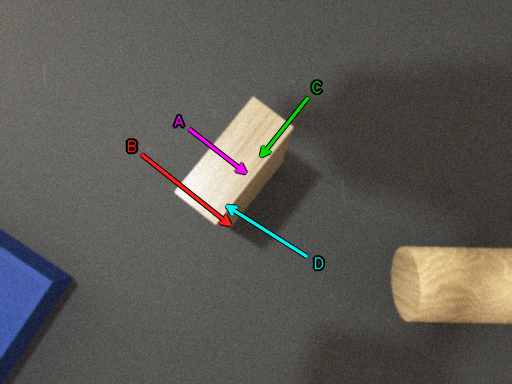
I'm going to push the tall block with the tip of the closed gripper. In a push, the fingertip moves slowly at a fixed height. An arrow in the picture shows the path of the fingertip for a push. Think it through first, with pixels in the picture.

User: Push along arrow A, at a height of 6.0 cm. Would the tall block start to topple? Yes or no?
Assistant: Center of mass: (239, 174)
Path: (190, 129) to (245, 172)
The push is 6.0 cm up, and the edge of the base is 1.1 cm past the center of mass.
Tipping takes table friction over about 0.2, and most tables have more.
Answer: Yes
